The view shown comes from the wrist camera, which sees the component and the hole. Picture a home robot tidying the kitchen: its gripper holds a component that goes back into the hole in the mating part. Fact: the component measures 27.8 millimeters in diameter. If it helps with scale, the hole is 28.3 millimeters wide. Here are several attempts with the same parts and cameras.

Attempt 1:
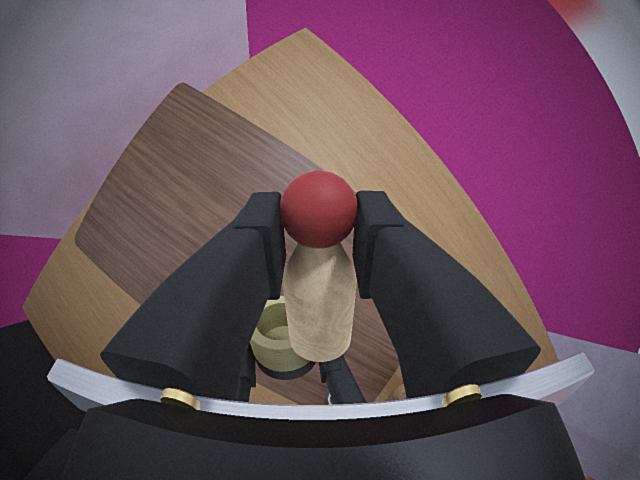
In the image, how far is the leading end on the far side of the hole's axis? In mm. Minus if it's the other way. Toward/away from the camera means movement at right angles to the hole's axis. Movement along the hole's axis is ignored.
-25.3

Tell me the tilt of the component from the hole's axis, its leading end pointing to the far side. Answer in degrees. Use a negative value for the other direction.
0

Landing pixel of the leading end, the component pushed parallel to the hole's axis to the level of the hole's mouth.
[320, 354]

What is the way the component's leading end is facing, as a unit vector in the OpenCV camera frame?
[0.01, 0.85, 0.52]

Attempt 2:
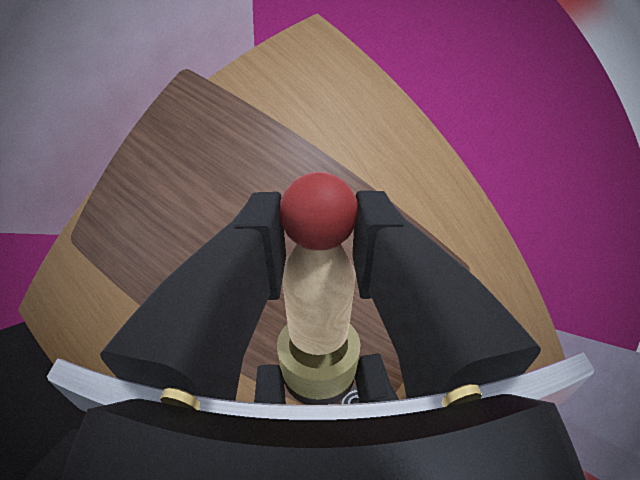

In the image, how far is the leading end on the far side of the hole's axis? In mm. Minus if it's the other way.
3.3

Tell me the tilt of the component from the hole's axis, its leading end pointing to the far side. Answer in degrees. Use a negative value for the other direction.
3

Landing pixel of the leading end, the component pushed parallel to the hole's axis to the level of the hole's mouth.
[318, 337]

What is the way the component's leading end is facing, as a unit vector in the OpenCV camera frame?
[0.00, 0.81, 0.59]

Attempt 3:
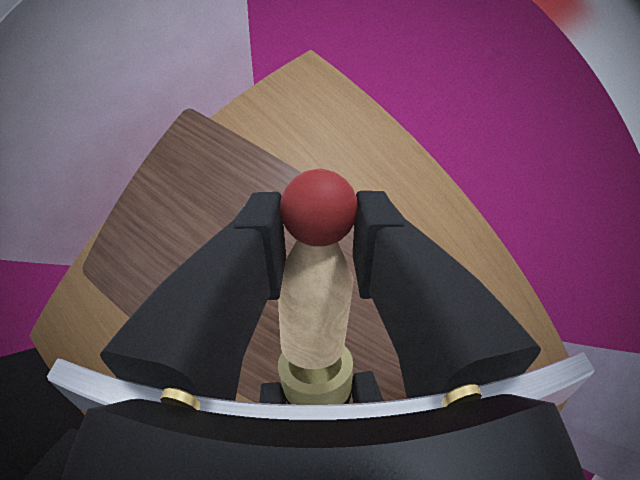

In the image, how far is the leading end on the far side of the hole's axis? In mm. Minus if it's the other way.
-9.6

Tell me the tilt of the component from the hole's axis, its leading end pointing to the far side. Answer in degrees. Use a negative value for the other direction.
0

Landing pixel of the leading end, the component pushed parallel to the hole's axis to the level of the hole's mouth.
[315, 377]

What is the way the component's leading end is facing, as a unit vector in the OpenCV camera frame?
[-0.05, 0.90, 0.44]

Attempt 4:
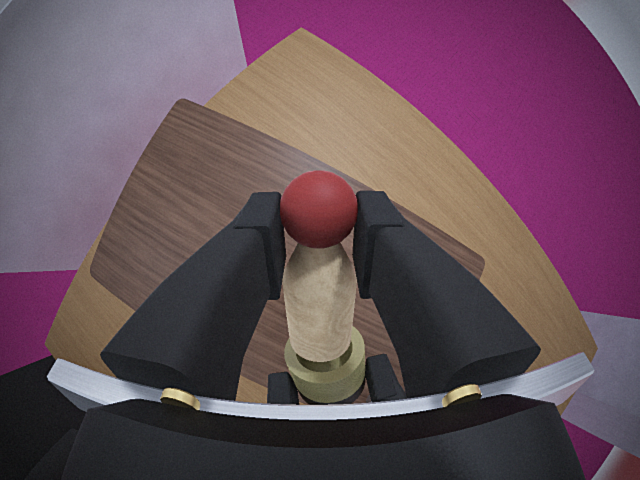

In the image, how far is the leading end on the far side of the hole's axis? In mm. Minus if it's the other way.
-2.3

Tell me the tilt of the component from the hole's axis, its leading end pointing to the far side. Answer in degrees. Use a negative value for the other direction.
2

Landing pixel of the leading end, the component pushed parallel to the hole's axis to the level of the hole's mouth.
[323, 352]

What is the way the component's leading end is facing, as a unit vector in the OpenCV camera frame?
[0.01, 0.85, 0.52]

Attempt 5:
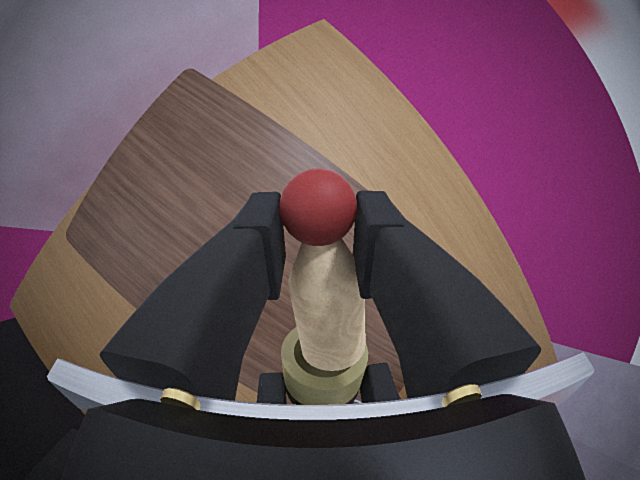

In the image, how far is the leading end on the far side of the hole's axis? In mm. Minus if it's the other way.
-1.1

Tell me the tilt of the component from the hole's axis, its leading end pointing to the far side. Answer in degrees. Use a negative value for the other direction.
-6

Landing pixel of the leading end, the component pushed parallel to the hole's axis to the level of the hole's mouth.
[332, 353]

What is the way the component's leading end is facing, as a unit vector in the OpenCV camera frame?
[0.10, 0.90, 0.42]

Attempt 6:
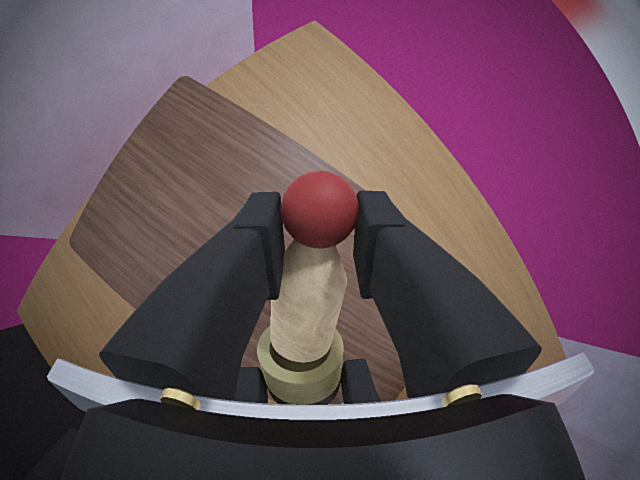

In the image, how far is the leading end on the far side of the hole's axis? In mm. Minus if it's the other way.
1.9

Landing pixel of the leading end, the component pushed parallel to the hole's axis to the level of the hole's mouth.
[301, 343]

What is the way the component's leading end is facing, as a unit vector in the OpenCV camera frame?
[-0.13, 0.85, 0.51]

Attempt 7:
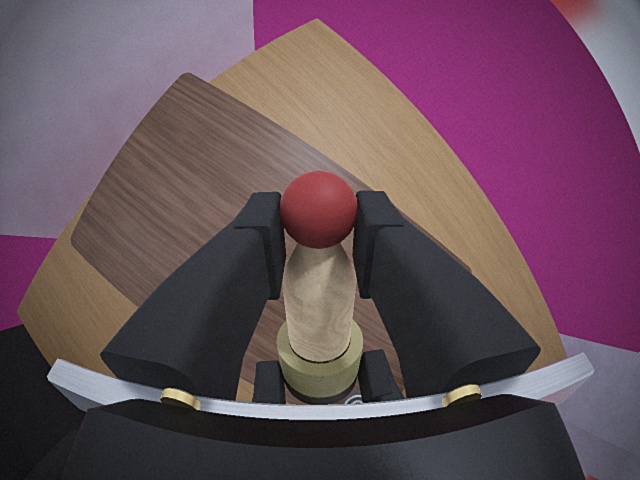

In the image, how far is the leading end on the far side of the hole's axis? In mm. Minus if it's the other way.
0.0

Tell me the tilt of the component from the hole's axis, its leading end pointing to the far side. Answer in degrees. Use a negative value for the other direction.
0

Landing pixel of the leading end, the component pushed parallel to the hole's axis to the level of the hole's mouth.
[319, 338]

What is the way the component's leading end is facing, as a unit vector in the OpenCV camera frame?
[0.00, 0.85, 0.53]

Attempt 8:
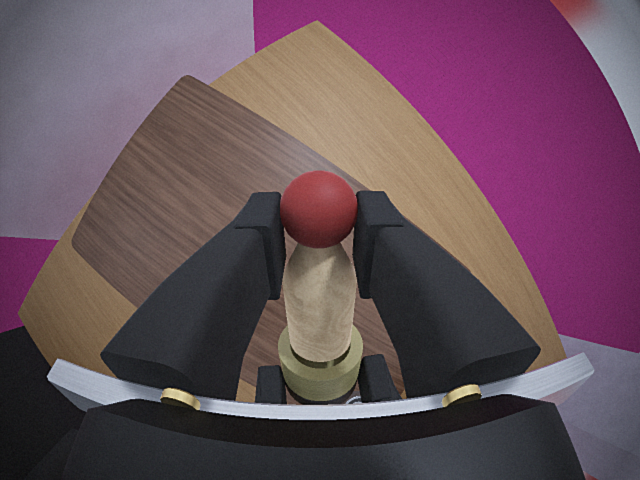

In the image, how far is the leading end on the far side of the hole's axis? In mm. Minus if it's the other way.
0.0

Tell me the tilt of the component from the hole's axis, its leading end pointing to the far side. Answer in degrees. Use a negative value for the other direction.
0

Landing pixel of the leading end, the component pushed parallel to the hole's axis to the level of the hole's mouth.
[320, 343]

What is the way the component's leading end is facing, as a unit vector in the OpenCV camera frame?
[0.01, 0.85, 0.52]
